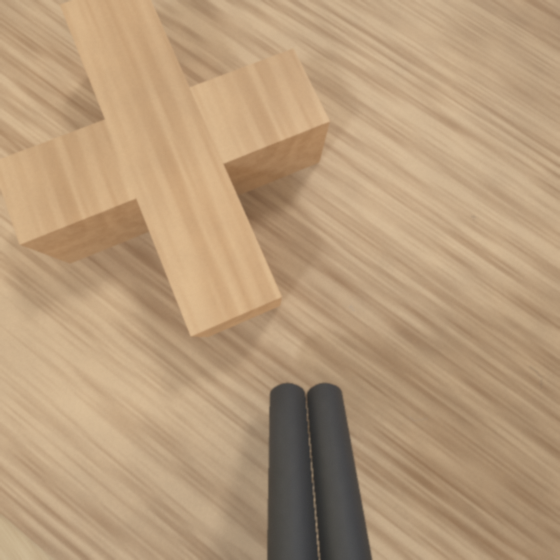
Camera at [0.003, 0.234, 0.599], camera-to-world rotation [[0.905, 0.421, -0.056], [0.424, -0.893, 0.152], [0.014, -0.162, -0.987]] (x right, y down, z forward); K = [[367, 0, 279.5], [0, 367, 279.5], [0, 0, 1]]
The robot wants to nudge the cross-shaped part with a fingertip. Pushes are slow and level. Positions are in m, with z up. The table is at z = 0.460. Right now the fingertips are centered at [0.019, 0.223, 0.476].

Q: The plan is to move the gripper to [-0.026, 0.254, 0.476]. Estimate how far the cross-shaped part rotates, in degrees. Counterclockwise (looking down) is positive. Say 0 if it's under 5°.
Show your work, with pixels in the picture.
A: The push goes from [305, 390] to [225, 250].
In the picture, it goes mostly up.
The center of mass is at [175, 162].
The push's line passes through the center of mass.
Pushing up, through the center of mass, slides it with almost no turn.
Answer: 0

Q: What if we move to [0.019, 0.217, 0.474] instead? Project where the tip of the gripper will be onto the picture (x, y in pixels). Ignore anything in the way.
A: [297, 407]
